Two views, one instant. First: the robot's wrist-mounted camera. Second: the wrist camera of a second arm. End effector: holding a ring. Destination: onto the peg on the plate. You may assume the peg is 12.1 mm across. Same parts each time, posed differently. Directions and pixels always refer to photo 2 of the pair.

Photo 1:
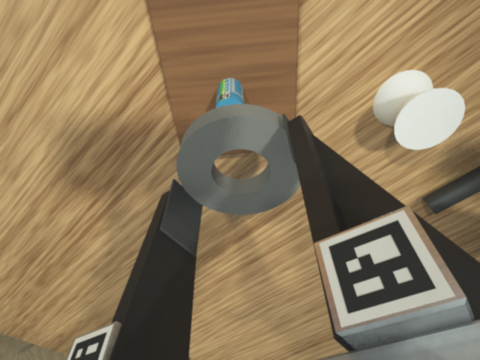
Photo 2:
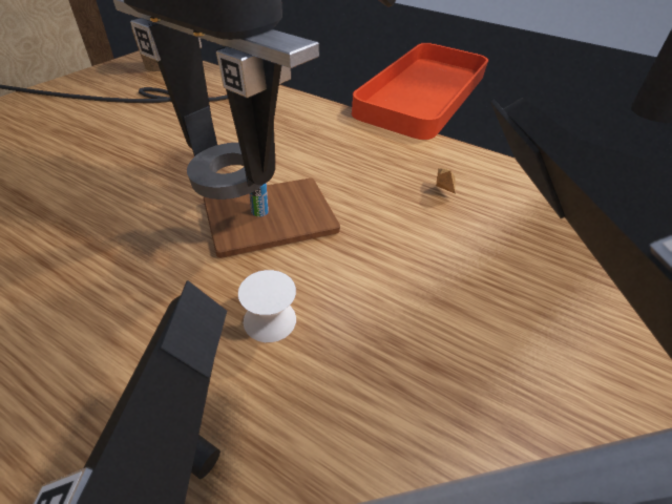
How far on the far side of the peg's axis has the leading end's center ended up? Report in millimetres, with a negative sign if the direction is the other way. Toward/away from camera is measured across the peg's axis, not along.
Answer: -5
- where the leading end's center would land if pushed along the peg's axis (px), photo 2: (233, 188)
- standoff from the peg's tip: 11 mm

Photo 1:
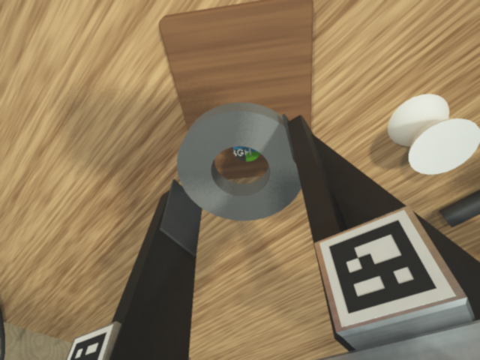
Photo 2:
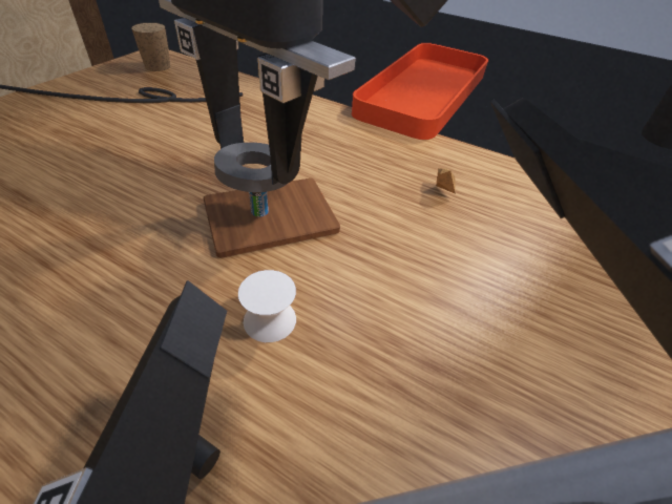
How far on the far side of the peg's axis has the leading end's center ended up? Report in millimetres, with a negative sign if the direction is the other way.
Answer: 2
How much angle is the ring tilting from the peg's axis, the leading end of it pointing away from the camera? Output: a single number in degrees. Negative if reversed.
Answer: -4.0
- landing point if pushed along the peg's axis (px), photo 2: (255, 180)
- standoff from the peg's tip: 7 mm

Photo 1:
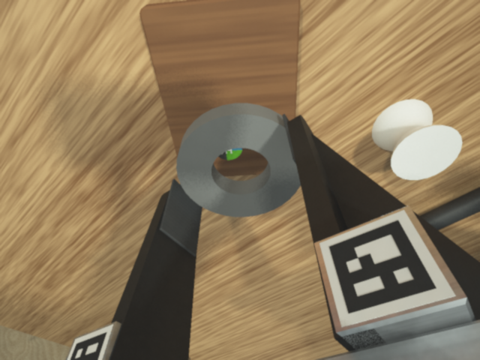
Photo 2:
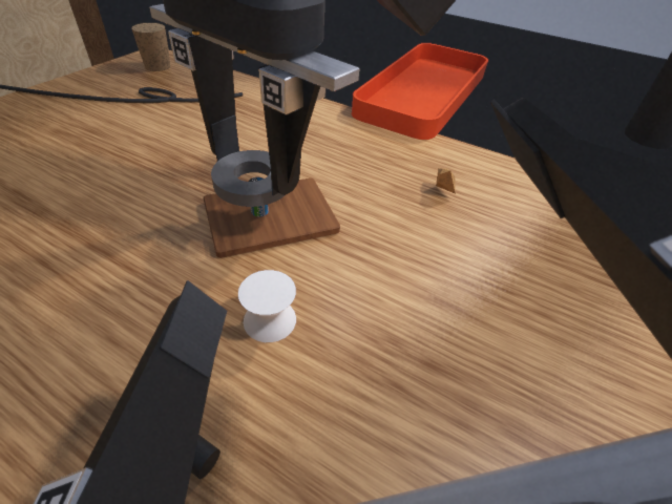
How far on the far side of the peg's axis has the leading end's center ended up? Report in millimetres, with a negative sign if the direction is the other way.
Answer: -6
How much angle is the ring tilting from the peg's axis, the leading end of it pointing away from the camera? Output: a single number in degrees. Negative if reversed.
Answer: 0.0
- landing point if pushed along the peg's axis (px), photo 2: (253, 187)
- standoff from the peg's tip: 4 mm

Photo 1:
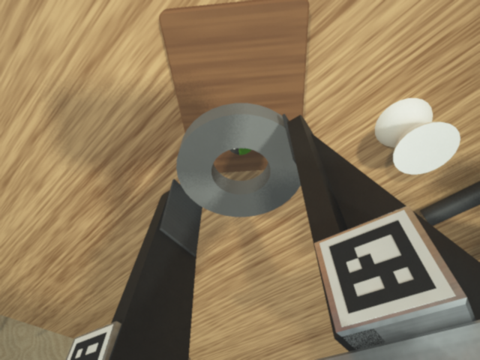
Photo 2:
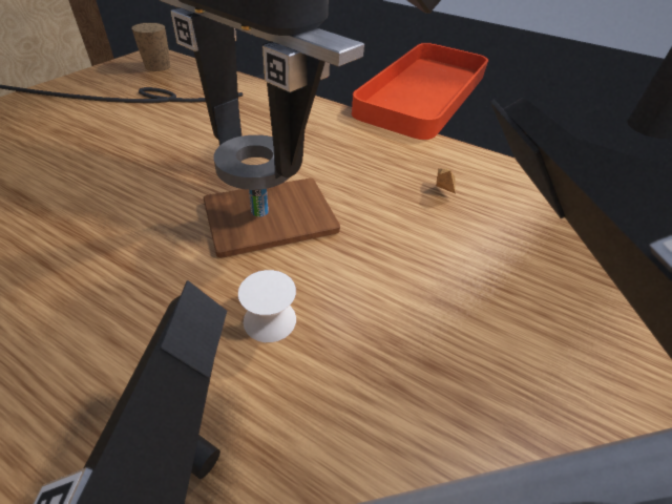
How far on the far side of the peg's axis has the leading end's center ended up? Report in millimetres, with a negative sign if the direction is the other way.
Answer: 0
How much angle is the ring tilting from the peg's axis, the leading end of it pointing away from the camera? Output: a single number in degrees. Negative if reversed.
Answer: 0.0
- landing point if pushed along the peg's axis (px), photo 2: (257, 182)
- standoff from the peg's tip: 12 mm
